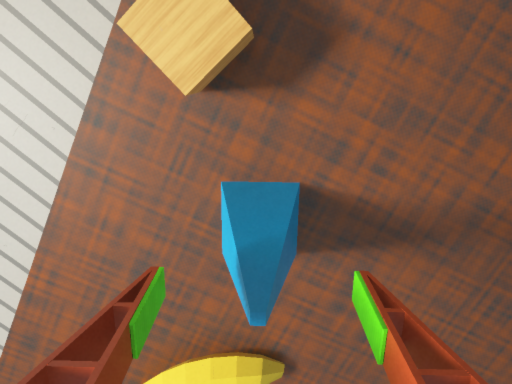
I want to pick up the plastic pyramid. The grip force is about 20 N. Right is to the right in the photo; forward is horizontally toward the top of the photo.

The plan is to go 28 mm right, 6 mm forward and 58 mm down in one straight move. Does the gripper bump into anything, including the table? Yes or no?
Yes
